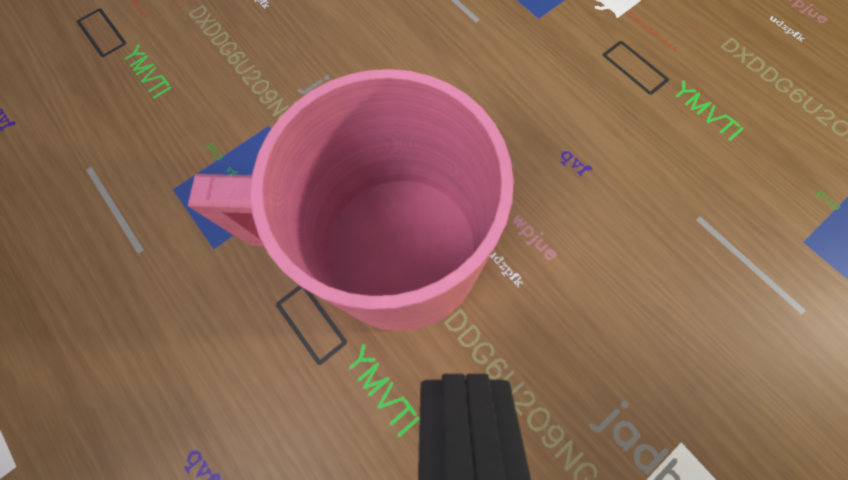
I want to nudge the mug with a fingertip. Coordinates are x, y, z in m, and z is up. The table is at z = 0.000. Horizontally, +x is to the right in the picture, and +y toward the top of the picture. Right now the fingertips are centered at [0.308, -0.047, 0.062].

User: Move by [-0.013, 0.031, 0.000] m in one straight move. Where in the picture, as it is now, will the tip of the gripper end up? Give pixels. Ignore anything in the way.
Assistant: [420, 292]

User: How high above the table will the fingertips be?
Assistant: 0.062 m

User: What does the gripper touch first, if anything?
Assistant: The mug

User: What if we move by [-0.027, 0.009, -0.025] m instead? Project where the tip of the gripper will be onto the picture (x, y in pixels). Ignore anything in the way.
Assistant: [386, 362]

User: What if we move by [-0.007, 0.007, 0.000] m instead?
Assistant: [441, 367]

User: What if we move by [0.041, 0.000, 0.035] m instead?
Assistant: [666, 406]
